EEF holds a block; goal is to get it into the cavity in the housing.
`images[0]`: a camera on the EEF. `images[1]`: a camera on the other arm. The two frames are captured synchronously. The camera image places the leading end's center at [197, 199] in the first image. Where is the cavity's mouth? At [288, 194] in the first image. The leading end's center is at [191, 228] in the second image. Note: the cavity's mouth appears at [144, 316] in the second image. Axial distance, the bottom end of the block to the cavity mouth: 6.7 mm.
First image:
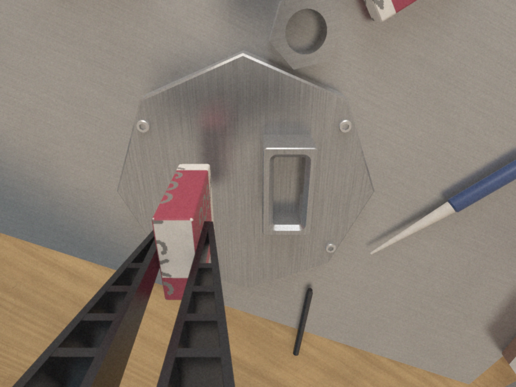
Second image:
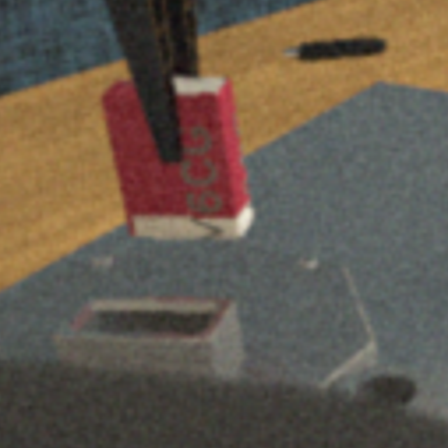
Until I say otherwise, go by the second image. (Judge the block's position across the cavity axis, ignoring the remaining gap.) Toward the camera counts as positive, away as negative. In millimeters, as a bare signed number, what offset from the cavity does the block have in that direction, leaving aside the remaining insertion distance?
-35
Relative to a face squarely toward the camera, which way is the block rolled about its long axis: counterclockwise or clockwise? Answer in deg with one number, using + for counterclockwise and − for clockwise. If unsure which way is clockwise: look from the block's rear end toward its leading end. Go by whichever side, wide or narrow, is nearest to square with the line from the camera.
-23
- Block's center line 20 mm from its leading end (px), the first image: [189, 226]
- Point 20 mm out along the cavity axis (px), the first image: [292, 219]
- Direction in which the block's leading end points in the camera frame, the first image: [0.00, -0.47, 0.88]
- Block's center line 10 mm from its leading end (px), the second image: [185, 195]
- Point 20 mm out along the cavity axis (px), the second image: [129, 246]
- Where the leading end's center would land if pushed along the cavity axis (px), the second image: [195, 250]
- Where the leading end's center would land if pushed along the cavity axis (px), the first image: [200, 192]
